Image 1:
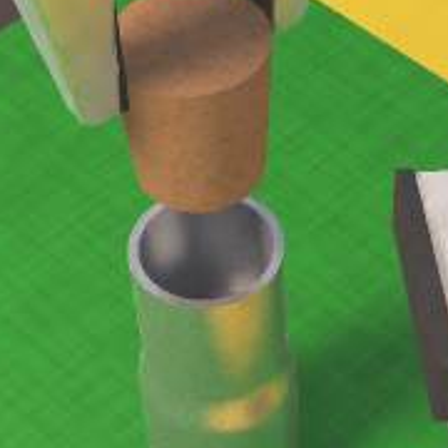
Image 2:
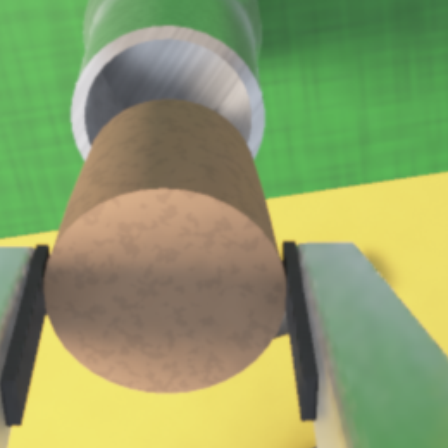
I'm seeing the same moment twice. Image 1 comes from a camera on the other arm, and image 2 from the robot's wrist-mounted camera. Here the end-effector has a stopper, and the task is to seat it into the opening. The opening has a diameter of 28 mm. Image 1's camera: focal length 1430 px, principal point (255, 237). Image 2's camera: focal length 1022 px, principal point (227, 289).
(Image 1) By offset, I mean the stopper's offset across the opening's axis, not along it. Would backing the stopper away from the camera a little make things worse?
Yes
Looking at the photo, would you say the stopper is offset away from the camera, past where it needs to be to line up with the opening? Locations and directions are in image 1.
Yes
